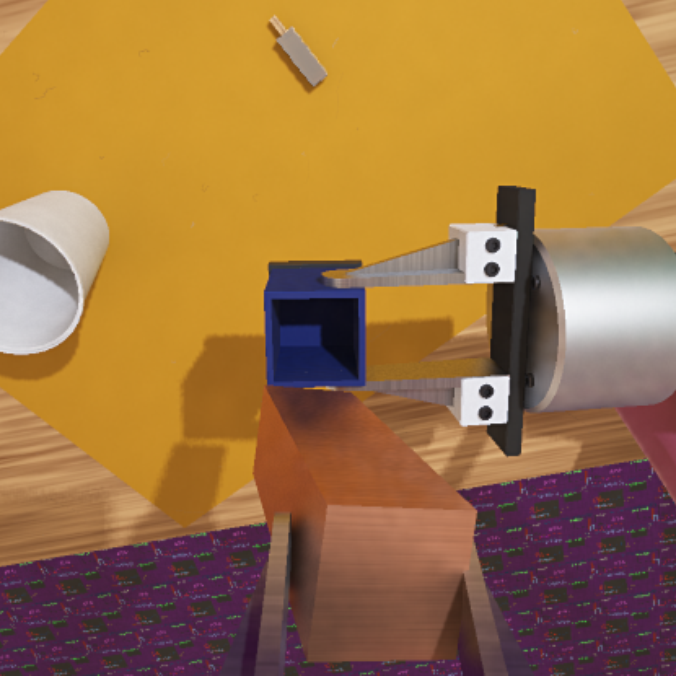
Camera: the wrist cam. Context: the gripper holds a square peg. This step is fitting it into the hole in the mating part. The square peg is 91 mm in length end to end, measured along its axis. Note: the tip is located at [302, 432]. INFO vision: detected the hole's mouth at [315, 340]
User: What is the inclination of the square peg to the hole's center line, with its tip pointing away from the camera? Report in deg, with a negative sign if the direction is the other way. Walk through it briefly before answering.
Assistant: Tip at [302, 432]
50 mm back along its center line: [339, 494]
If it were straight, that would be at [296, 524]
The difference has a component of 28.6 px toward the camera
At about 3.78 px/mm, that's 28.6 / 3.78 = 7.6 mm
Its tail end leans asin(7.6 / 50) = 9° that way, so its tip points away from the camera
So: +9
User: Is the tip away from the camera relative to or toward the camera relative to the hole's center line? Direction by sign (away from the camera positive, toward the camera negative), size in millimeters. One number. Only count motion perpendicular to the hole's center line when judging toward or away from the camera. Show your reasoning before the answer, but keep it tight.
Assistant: Tip at [302, 432], hole at [315, 340]
Gap along the axis ≈ 13.2 mm
Pushed straight in, it lands at [303, 414]
Its miss has a component of 74.6 px away from the camera
Scale that way ≈ 2.87 px/mm
Offset = 74.6 / 2.87 = 26.0 mm
So: +26.0
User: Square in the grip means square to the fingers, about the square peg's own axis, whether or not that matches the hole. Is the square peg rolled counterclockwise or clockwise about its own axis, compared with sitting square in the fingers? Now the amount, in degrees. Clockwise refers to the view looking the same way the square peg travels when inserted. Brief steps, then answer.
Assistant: Across its tip, its midline runs from [258, 429] to [345, 434]
Square in the fingers, that would run from [258, 434] to [345, 429]
So it's rolled about 7° clockwise
So: clockwise, 7°
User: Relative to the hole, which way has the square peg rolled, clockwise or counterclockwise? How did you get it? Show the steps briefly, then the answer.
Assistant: Across its tip, its midline runs from [258, 429] to [345, 434]
Matched to the hole, that would run from [258, 436] to [345, 427]
So it's rolled about 9° clockwise
So: clockwise
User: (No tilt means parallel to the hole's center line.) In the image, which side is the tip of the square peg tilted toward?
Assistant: Left
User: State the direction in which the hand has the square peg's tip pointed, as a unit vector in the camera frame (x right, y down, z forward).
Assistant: [-0.22, -0.07, 0.97]
